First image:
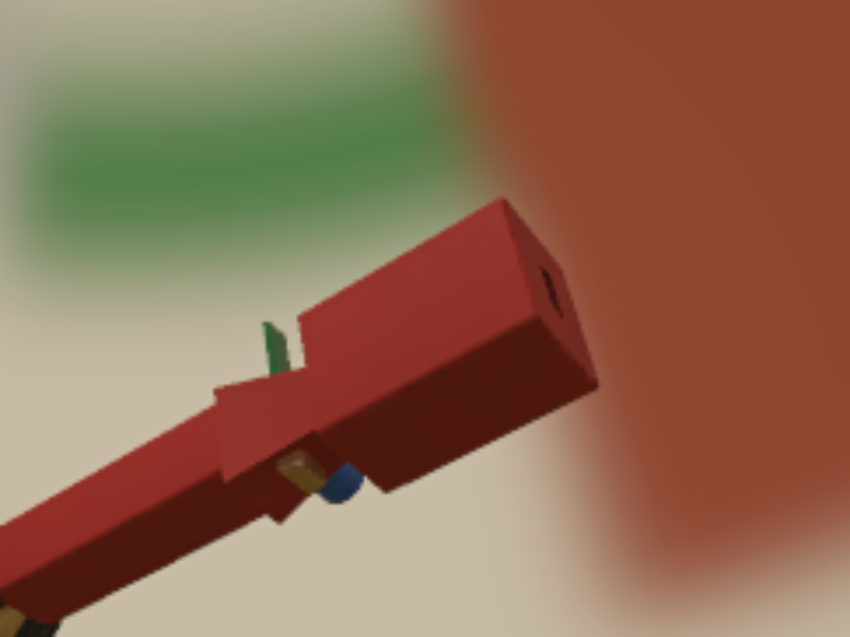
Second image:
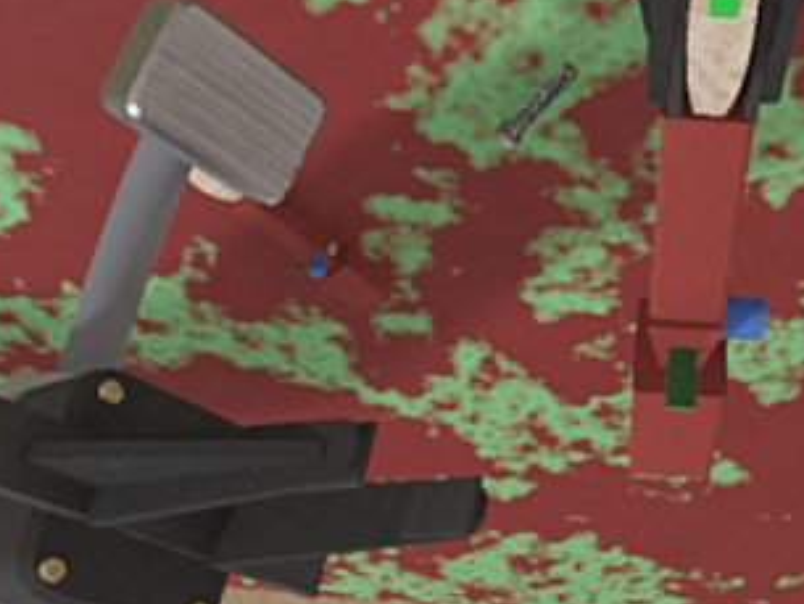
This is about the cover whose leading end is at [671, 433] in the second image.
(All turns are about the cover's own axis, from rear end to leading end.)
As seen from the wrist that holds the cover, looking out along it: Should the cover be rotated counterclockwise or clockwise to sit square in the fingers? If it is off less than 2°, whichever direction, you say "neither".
Counterclockwise
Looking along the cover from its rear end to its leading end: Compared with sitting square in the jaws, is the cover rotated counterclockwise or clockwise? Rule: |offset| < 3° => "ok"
Clockwise
